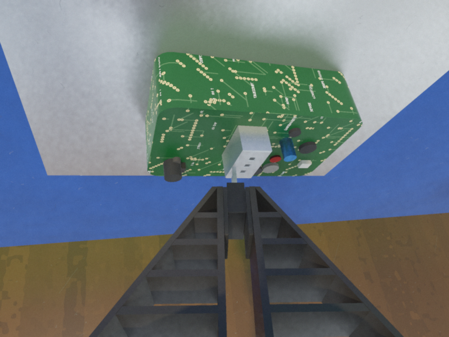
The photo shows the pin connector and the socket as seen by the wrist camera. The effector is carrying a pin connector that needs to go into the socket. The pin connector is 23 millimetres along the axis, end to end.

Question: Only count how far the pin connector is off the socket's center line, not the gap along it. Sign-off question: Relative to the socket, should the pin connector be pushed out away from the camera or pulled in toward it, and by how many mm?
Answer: In toward the camera, 3.4 mm

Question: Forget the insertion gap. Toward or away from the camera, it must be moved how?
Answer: Toward the camera

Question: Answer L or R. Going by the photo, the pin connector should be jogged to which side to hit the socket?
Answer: R

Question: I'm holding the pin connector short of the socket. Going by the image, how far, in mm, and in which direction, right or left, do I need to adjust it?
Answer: 6.2 mm, right

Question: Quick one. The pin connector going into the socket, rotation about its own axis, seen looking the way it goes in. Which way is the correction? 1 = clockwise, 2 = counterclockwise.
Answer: 1

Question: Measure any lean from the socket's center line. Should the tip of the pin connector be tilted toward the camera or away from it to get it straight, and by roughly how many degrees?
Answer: Toward the camera, 18°

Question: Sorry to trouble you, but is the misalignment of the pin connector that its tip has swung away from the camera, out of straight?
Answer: Yes

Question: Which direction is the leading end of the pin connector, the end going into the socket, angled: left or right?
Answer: right
